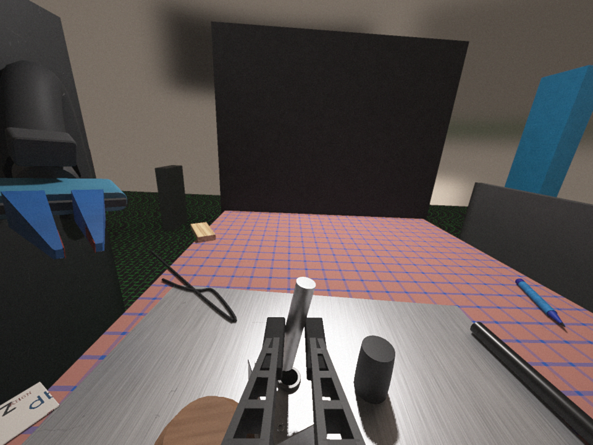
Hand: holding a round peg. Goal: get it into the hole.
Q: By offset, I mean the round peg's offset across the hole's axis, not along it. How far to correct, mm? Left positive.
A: -2.8 mm
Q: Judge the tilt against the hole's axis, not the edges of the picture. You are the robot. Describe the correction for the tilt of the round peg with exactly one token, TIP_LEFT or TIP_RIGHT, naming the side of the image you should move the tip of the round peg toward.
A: TIP_RIGHT
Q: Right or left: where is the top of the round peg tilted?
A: right
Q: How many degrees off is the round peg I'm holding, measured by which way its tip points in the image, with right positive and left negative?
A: -9°
